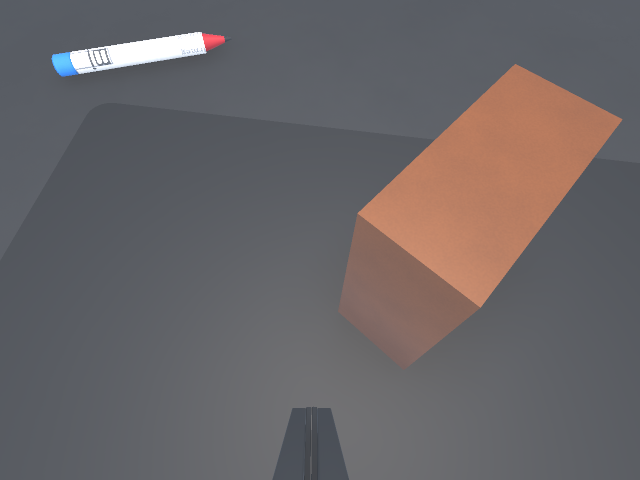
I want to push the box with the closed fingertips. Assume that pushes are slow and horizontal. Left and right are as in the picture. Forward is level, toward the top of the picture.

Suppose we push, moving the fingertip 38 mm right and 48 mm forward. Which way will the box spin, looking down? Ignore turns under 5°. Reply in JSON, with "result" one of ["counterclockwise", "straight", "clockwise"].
{"result": "straight"}

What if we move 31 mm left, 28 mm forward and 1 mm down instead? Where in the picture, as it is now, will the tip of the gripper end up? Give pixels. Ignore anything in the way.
(218, 331)

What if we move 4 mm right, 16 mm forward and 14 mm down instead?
(323, 373)

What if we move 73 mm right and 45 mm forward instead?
(519, 283)

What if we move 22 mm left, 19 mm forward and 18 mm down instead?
(250, 366)

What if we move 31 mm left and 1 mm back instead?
(206, 429)

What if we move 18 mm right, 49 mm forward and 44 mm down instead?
(351, 310)

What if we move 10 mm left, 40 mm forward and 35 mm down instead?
(290, 323)
